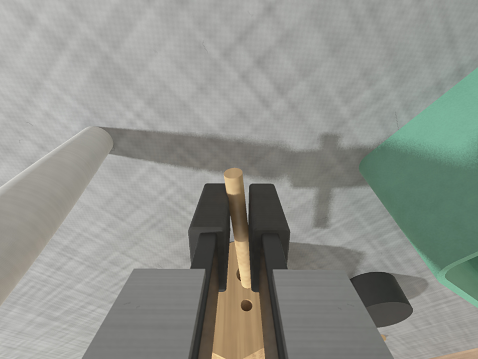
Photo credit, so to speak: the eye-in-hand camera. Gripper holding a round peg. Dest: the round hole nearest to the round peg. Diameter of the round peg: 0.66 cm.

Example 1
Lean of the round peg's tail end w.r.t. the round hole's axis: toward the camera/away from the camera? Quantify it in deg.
2 degrees away
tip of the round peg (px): (247, 282)
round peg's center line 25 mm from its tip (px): (243, 250)
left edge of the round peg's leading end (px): (241, 282)
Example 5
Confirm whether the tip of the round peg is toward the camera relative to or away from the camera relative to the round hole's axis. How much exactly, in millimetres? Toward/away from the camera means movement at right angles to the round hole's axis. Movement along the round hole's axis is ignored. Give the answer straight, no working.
0.3 mm away
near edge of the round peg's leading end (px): (248, 288)
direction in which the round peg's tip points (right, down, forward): [0.10, 0.81, 0.58]
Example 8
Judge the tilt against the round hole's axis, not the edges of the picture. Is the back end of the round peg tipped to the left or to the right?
left
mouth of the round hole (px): (246, 305)
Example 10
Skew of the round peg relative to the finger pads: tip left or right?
right
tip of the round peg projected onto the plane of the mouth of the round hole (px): (248, 304)
